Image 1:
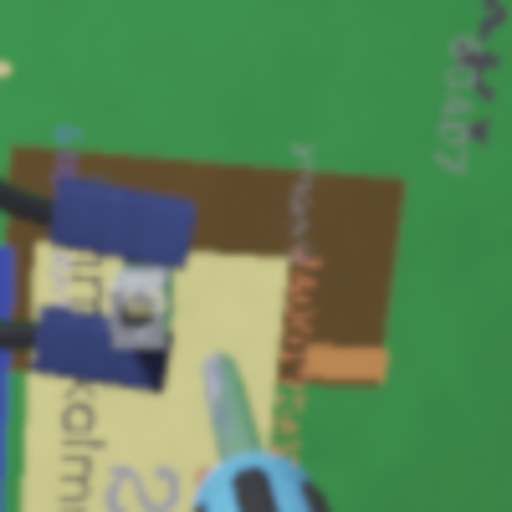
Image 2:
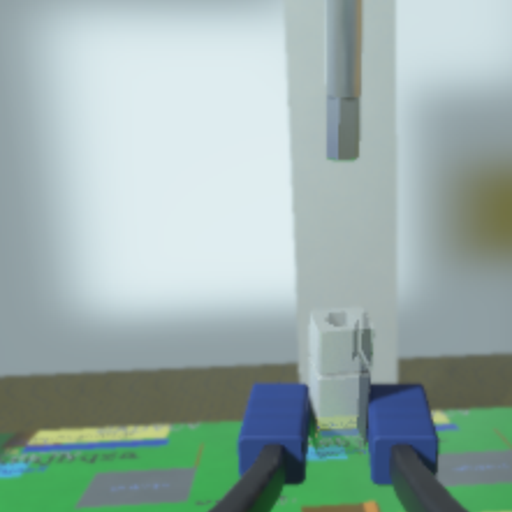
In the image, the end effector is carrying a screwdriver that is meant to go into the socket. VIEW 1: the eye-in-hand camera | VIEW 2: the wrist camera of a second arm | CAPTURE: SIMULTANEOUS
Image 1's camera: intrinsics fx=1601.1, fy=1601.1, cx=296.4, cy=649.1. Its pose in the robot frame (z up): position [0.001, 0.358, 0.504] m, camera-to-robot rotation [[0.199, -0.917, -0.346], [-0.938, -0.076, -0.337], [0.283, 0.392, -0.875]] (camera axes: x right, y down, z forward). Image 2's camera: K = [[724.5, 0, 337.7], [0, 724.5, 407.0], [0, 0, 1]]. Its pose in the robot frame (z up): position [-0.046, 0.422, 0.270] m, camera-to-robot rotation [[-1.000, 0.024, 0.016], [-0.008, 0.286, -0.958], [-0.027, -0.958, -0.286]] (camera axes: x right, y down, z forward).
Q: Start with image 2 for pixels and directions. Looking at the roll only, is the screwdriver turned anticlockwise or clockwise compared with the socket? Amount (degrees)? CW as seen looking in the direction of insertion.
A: Unclear from this view: probably between 24.0 degrees clockwise and 9.0 degrees anticlockwise. I'd look again from closer, or from another side.
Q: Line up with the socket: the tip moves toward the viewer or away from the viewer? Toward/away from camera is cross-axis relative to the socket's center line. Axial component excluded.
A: Toward
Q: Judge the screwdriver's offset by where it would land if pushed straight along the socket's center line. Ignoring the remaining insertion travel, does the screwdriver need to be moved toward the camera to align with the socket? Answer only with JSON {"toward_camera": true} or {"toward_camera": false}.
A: {"toward_camera": true}
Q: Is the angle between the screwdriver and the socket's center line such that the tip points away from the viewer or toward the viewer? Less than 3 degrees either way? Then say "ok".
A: Toward
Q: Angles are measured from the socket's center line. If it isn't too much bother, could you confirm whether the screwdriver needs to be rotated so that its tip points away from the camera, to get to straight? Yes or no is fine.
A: Yes
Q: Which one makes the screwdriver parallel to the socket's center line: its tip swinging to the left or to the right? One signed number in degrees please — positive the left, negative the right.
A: 1.5
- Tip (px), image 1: (219,368)
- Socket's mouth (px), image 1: (137,318)
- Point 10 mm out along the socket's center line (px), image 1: (131,332)
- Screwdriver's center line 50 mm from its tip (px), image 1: (244,469)
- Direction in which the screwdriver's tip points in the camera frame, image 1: [-0.11, -0.40, 0.91]
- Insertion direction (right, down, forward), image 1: [-0.01, -0.41, 0.91]
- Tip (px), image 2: (343,159)
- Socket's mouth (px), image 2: (341,319)
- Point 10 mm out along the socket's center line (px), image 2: (343,263)
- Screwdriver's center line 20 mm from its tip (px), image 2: (344,27)
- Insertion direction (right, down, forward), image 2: [-0.03, 0.84, 0.54]
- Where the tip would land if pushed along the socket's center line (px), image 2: (338,285)
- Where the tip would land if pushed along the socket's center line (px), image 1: (225,333)
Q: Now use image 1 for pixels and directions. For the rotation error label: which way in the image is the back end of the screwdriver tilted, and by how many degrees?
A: Right, 5.7°
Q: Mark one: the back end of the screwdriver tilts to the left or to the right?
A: right
